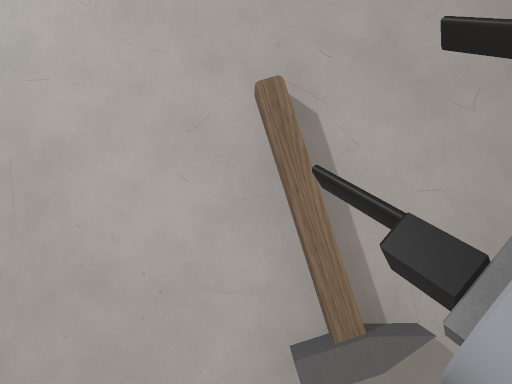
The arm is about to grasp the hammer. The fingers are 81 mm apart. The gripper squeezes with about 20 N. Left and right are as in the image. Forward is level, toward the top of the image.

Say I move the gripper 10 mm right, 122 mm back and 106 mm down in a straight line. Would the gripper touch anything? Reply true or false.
true
